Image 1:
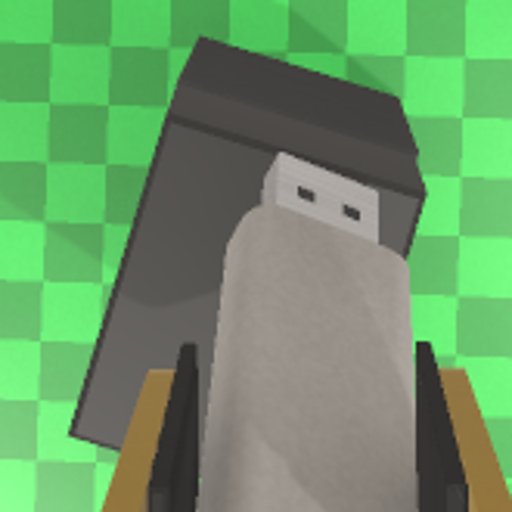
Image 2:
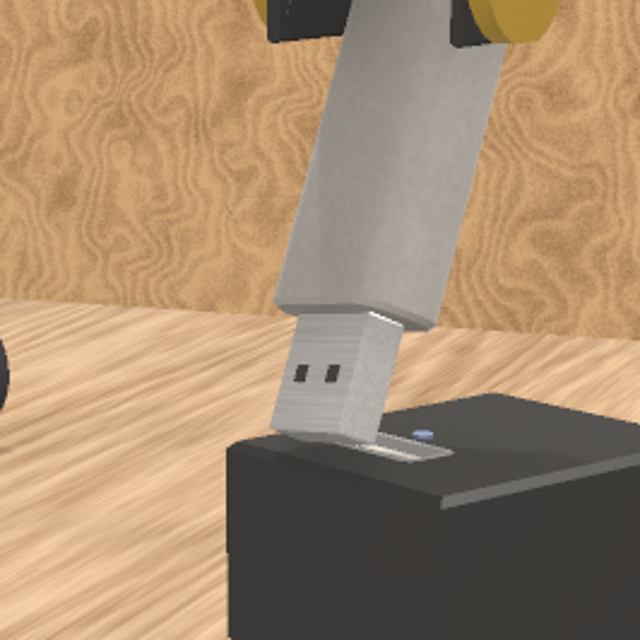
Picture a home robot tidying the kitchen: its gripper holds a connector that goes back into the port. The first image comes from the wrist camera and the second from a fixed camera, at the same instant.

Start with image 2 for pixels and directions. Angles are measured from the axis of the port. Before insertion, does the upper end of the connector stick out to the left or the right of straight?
right

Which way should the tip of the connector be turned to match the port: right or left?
Right

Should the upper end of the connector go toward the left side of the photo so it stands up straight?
Yes

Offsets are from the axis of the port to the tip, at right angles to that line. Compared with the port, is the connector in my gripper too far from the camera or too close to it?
It's too close to the camera.

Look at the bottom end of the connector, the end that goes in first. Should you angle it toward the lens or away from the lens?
away

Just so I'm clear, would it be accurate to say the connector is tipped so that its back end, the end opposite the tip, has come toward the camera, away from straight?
No

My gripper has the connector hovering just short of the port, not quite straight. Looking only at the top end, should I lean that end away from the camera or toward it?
Toward the camera.

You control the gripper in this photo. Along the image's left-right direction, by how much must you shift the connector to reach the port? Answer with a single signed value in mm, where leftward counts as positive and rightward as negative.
-6.1 mm

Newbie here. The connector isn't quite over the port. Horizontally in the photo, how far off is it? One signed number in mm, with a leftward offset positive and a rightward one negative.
+6.1 mm
